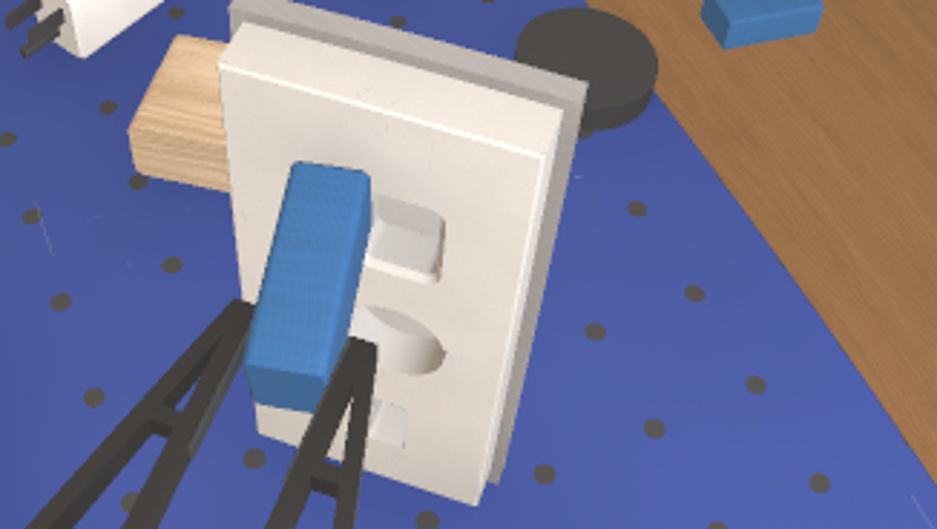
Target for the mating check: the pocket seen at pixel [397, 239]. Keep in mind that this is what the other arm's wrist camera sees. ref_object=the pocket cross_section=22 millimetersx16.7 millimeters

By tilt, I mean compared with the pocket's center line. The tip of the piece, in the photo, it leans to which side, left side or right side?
left

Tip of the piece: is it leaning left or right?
Left.

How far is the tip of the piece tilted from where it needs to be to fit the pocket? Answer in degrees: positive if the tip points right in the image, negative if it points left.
-12°

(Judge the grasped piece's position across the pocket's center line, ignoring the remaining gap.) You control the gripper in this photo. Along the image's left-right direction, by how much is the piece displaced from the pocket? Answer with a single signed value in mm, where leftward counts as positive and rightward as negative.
+15.5 mm

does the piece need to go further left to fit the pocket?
no

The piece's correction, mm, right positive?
15.5 mm

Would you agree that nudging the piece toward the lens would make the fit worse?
Yes

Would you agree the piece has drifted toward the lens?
Yes

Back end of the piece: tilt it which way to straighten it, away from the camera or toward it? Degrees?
Toward the camera, 6°
